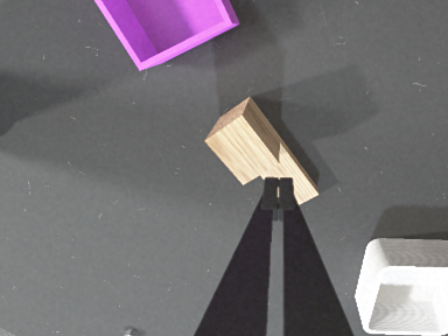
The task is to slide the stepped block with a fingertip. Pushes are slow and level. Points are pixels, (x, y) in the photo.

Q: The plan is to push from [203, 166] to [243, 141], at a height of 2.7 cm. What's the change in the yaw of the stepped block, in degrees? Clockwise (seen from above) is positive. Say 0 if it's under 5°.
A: 19
